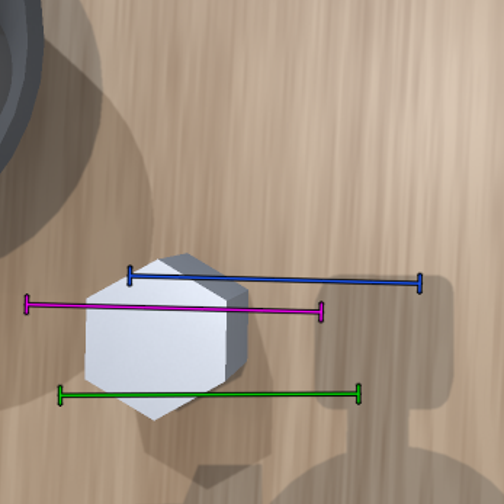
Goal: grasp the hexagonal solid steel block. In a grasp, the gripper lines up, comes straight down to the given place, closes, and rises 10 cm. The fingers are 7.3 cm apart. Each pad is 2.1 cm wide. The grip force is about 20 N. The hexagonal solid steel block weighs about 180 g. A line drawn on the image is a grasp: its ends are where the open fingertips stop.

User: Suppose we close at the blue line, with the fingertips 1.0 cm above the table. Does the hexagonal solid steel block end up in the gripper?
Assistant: No.
